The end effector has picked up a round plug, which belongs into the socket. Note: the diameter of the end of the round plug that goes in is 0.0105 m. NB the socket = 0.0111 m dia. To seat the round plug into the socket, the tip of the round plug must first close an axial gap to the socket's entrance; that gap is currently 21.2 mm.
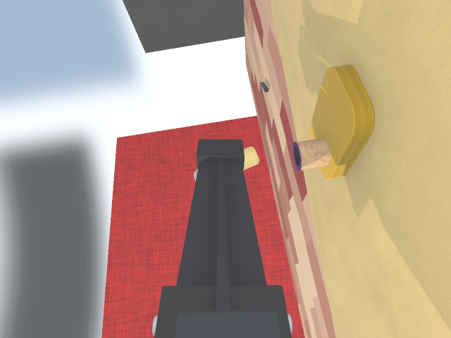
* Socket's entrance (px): (297,156)
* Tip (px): (256,153)
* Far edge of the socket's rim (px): (294,156)
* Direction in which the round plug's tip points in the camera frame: [0.91, -0.40, -0.14]
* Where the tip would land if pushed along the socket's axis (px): (295,148)
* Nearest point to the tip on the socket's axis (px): (258,162)

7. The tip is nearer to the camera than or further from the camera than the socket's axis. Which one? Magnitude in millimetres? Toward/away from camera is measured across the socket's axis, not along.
Hard to tell from this view: probably between 2.0 mm nearer and 8.0 mm further. A closer look or another angle would help.

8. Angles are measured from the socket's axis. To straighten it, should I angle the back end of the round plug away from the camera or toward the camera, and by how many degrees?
Toward the camera, 6 degrees

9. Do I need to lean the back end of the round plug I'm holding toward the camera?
Yes.

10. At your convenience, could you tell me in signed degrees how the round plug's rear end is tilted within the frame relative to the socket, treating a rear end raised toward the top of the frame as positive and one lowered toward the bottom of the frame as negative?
-15°

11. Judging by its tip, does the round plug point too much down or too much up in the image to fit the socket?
up
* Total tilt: 16 degrees
